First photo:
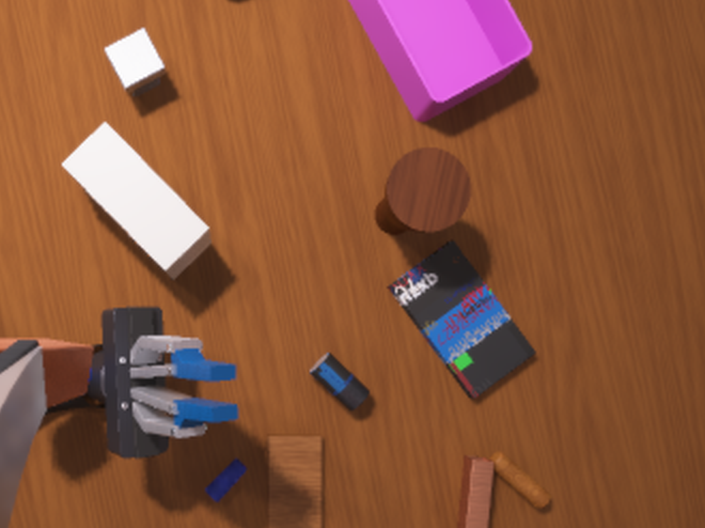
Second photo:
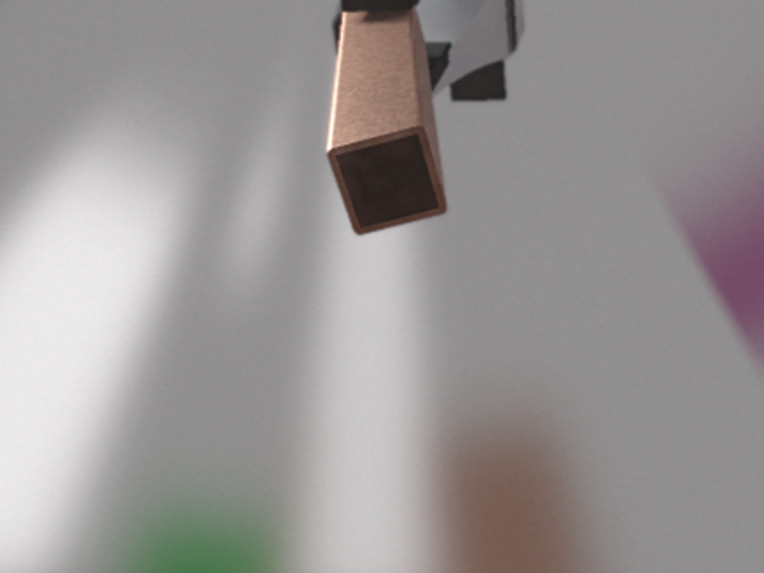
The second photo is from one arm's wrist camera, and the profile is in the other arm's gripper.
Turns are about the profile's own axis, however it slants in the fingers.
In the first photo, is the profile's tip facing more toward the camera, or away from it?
Away
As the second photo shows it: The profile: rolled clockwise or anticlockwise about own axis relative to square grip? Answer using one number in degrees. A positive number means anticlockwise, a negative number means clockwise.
+8.8
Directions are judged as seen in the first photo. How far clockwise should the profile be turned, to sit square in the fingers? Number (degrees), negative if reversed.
-8.8
